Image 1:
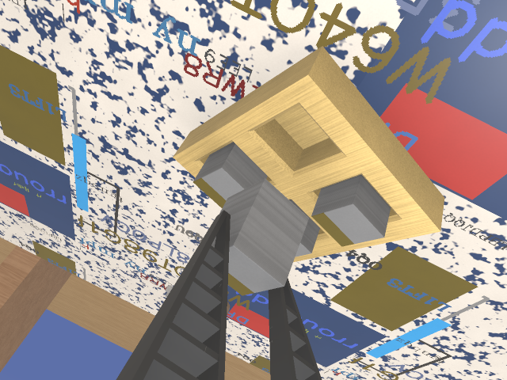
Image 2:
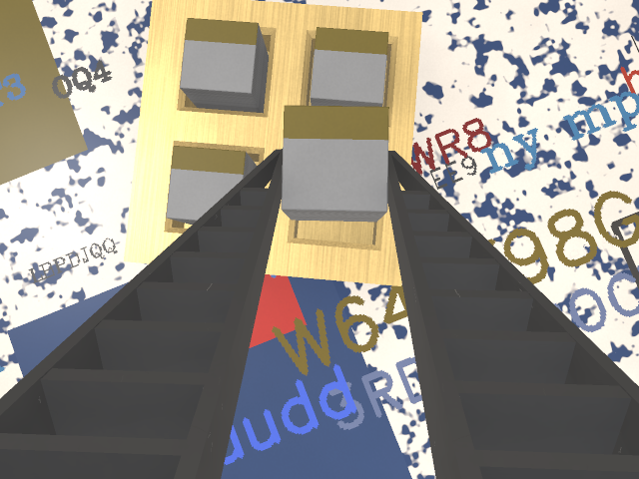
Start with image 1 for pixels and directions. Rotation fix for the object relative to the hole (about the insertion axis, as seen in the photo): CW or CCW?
CW

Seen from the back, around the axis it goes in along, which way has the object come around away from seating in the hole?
Counterclockwise

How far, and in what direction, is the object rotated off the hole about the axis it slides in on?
4 degrees counterclockwise

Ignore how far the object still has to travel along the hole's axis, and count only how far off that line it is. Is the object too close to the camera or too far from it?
Too far
